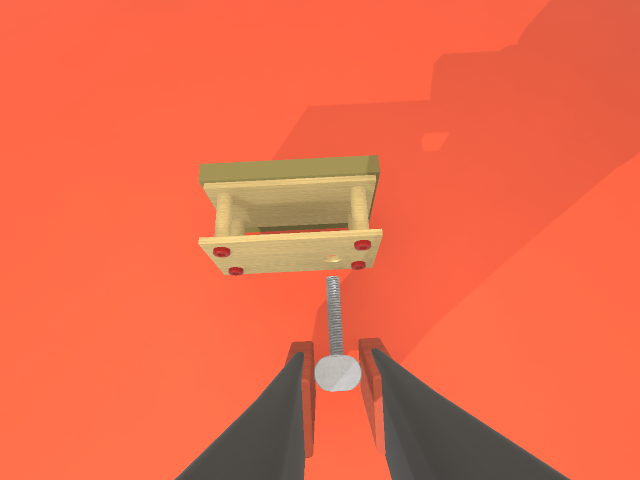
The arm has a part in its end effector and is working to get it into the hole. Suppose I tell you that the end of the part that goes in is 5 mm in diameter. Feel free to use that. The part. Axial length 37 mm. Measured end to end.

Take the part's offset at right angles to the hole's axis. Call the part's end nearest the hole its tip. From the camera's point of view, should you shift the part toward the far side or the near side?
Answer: The near side

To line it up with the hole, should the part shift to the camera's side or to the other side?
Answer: the camera's side
